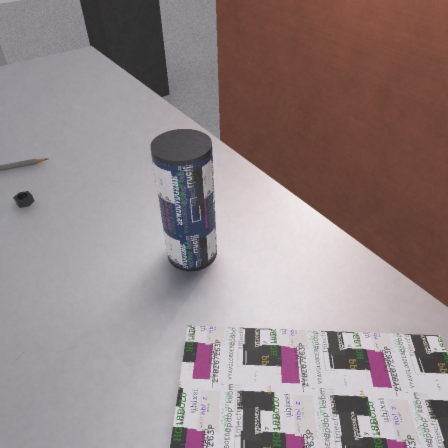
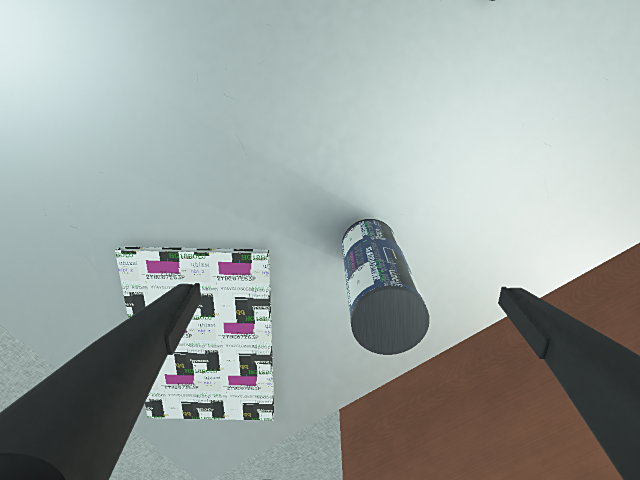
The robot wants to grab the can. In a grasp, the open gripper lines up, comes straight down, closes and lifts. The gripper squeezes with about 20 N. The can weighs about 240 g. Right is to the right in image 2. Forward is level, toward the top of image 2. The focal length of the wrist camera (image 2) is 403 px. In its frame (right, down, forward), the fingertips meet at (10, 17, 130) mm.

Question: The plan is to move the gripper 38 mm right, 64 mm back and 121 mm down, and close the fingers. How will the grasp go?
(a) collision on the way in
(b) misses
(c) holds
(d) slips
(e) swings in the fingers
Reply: d

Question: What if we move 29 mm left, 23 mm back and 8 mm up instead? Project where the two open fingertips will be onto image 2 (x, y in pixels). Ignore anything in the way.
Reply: (114, 365) and (409, 369)

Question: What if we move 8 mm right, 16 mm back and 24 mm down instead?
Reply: (243, 295) and (488, 298)

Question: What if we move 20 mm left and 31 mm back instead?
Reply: (155, 368) and (427, 371)

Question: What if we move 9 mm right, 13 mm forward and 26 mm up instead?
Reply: (203, 297) and (587, 301)

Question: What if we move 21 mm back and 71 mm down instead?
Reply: (244, 255) and (435, 257)

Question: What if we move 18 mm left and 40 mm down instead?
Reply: (183, 242) and (415, 244)

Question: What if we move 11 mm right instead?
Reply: (234, 291) and (533, 294)

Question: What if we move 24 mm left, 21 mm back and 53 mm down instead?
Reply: (185, 273) and (392, 275)
